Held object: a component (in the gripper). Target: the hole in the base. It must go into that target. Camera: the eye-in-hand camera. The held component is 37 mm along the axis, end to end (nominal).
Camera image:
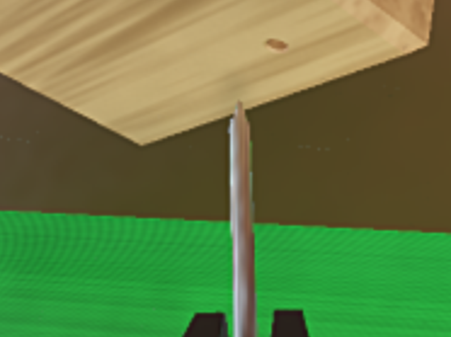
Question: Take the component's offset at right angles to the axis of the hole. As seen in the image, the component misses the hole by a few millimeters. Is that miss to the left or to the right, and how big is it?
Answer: To the left, 3 mm
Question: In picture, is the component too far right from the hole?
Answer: No
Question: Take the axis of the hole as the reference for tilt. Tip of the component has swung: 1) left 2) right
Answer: 1
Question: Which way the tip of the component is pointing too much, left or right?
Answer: It points too much to the left.
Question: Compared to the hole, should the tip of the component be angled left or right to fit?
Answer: Right.
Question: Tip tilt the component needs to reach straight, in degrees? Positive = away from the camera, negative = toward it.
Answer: -5°
